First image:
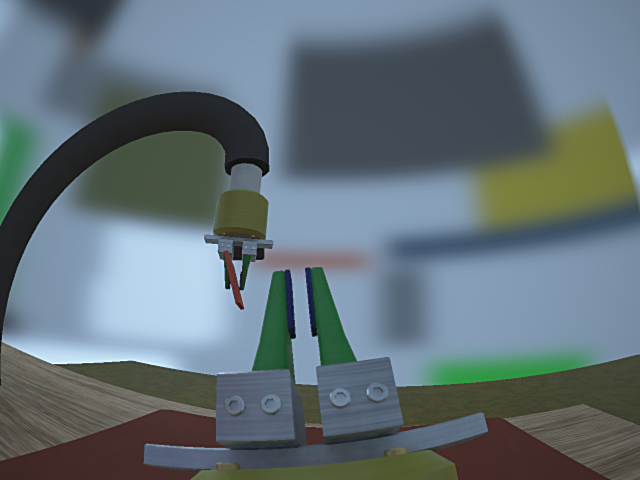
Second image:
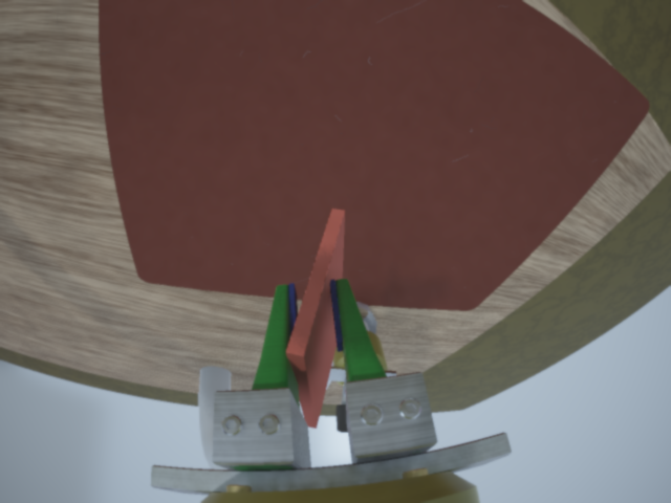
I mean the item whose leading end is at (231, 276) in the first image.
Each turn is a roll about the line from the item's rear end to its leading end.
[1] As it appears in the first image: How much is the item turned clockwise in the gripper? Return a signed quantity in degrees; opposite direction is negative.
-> -17.6

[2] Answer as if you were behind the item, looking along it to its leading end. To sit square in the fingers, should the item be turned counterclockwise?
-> yes

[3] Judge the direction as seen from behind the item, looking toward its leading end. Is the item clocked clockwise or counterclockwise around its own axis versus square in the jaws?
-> clockwise

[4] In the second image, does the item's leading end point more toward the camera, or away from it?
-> away

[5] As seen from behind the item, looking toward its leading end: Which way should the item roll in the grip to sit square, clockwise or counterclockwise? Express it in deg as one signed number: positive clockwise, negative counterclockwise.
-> -17.6
